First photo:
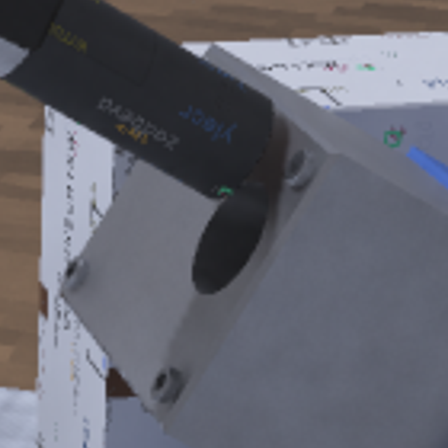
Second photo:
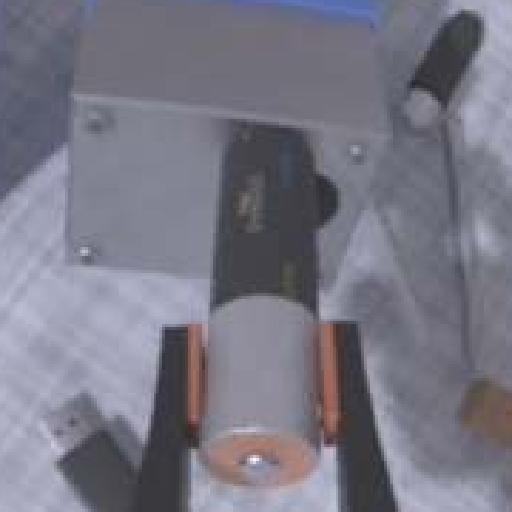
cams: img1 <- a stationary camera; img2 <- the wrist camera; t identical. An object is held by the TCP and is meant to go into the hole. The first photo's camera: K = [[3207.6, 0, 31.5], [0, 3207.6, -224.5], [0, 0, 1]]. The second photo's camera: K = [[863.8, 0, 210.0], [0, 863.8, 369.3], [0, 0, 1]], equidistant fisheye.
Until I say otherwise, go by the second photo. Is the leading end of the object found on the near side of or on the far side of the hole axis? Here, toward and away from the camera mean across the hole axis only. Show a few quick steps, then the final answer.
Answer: The second photo: leading end at (268, 164), hole at (294, 202)
The first photo: leading end at (241, 149), hole at (230, 237)
Let g be the gap along the axis, d the offset away from the second photo's camera, and s the offset to the right in the second photo
s ≈ -4.7 mm
In the second photo it looks -7.8 mm out along the axis: 0.7 g + 0.71 d + 0.01 s = -7.8
In the first photo it looks -12.8 mm across the axis (down is positive): 0.99 d - 0.12 s = -12.8
Solving: g = 2.6 mm, d = -13.5 mm
Final answer: Near side
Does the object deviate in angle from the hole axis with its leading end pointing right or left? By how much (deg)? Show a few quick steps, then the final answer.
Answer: Leading end at (268, 164)
50 mm back along its center line: (262, 378)
If it were straight, that would be at (276, 380)
The difference has a component of 14.3 px left
At about 6.36 px/mm, that's 14.3 / 6.36 = 2.2 mm
Its back end leans asin(2.2 / 50) = 3° that way, so its leading end points right
Final answer: 3° right
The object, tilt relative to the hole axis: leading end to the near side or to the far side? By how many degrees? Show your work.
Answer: Leading end at (268, 164)
50 mm back along its center line: (262, 378)
If it were straight, that would be at (276, 380)
The difference has a component of 1.9 px to the near side
At about 3.53 px/mm, that's 1.9 / 3.53 = 0.5 mm
Its back end leans asin(0.5 / 50) = 1° that way, so its leading end points to the far side
Final answer: 1° to the far side
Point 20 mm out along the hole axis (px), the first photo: (125, 178)
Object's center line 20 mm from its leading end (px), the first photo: (136, 88)
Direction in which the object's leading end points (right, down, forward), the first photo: [0.82, 0.50, 0.27]
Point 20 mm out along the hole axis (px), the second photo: (298, 276)
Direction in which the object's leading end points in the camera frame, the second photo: [0.06, -0.82, 0.57]
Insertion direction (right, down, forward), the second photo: [0.02, -0.83, 0.56]
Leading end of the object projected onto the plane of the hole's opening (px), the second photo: (267, 155)
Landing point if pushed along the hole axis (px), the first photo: (254, 156)
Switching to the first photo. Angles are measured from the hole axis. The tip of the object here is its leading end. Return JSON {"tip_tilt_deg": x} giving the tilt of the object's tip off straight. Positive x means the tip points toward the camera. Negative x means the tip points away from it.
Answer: {"tip_tilt_deg": 3}
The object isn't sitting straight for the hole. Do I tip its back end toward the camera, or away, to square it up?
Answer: Toward
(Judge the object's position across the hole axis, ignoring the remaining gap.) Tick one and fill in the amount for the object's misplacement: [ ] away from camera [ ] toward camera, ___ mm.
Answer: Away from camera, 6.5 mm
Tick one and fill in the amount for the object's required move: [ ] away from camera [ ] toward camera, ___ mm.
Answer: Toward camera, 6.5 mm
